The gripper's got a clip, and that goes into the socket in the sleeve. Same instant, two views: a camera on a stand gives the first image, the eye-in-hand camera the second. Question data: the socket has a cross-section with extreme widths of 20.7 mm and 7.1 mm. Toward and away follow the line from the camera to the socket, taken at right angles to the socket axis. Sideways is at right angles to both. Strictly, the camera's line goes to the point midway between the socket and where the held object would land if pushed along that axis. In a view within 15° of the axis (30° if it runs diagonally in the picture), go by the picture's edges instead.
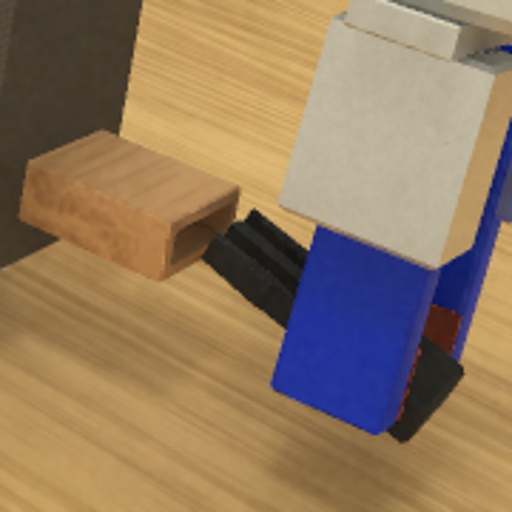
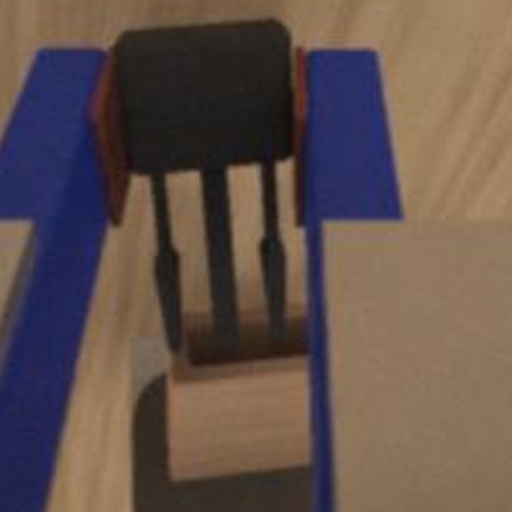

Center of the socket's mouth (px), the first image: (202, 233)
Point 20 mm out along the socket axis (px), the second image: (263, 262)
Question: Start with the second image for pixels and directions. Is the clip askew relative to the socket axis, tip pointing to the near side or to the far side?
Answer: Near side
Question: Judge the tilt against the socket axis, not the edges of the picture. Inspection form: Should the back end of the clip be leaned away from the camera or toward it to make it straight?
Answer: The back end should be leaned 20° toward the camera.
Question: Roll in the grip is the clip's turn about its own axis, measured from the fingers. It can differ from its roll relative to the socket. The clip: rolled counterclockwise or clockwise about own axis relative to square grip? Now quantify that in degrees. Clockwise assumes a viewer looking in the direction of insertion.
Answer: Counterclockwise, 8°
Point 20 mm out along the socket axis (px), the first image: (295, 273)
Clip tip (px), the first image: (227, 232)
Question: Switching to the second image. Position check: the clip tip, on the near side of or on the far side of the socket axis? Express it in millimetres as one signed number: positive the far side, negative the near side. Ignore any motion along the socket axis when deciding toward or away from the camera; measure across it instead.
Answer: -1
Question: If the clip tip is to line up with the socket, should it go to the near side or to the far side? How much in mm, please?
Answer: Far side, 1 mm
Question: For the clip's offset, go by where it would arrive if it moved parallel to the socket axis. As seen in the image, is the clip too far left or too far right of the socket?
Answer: Too far left
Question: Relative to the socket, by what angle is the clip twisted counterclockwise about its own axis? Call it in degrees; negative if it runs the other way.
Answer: -2
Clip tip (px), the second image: (226, 333)
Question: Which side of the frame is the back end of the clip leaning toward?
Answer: Left
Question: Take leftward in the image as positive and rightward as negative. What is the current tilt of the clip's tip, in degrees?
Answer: -9°
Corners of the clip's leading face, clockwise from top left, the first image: (215, 234), (254, 207), (239, 230), (199, 258)
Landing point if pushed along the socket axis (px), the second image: (225, 343)
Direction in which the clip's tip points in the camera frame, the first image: [-0.75, -0.58, 0.32]
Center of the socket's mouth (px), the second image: (252, 340)
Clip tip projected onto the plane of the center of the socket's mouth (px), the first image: (214, 226)
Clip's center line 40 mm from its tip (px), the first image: (398, 375)
